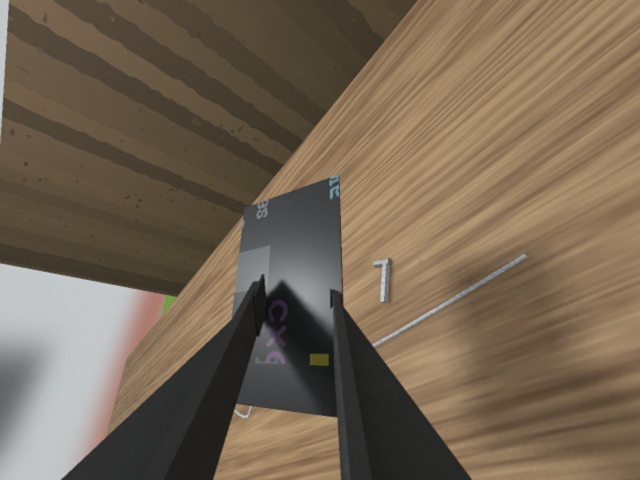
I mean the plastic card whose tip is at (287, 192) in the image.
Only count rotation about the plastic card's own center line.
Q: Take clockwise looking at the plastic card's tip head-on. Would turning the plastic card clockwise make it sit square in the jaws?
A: no

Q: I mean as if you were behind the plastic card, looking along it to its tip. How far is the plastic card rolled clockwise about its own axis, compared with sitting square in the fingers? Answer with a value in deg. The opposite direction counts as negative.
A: -31.7
